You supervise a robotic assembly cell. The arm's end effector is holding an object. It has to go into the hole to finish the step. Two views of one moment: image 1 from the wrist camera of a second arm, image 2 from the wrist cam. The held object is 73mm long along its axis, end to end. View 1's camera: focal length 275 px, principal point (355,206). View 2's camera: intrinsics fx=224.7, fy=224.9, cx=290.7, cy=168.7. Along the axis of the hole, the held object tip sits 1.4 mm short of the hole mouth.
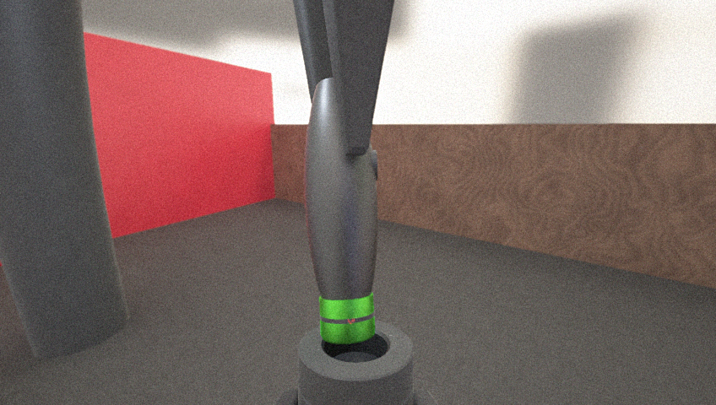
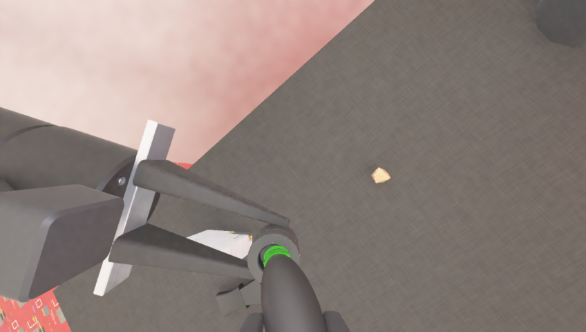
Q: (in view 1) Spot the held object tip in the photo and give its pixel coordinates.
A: (348,334)
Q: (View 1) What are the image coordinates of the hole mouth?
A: (355,342)
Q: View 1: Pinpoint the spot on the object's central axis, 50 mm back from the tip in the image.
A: (339,159)
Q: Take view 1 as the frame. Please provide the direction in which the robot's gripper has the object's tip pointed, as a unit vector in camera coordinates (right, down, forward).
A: [0.06, 0.99, -0.14]
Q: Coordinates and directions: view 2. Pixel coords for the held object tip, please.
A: (276,258)
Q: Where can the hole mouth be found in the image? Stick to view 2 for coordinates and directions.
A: (273,260)
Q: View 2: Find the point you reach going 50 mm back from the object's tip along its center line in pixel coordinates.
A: (293,317)
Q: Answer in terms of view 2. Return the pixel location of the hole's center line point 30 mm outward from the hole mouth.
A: (268,289)
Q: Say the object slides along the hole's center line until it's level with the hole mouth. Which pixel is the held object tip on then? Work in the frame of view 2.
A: (276,257)
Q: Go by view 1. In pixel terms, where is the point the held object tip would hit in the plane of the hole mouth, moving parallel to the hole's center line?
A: (348,339)
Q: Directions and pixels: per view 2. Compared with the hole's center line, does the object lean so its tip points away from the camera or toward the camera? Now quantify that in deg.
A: Away, 2°
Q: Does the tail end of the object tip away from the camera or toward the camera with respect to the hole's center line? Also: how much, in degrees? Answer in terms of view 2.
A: Toward, 2°
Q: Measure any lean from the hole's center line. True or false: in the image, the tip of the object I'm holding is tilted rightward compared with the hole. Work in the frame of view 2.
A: False
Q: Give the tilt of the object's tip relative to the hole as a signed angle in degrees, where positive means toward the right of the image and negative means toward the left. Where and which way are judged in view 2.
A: -10°
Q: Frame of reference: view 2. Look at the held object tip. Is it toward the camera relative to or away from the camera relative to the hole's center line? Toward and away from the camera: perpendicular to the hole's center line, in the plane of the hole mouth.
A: Toward
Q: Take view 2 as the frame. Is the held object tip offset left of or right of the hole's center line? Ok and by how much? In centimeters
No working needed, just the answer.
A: Right, 0.16 cm
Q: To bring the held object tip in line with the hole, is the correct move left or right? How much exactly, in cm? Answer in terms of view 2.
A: Left, 0.16 cm
